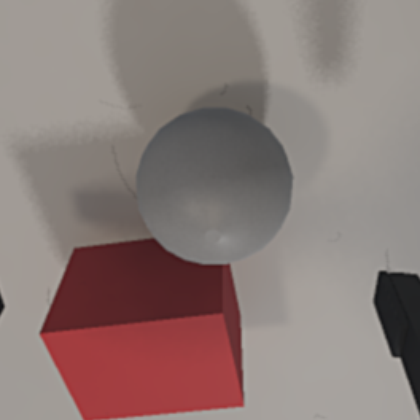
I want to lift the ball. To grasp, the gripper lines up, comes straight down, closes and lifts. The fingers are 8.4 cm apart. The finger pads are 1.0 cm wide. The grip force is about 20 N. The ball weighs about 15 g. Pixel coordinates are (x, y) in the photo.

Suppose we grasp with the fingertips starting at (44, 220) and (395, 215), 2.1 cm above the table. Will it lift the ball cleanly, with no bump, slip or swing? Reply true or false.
true
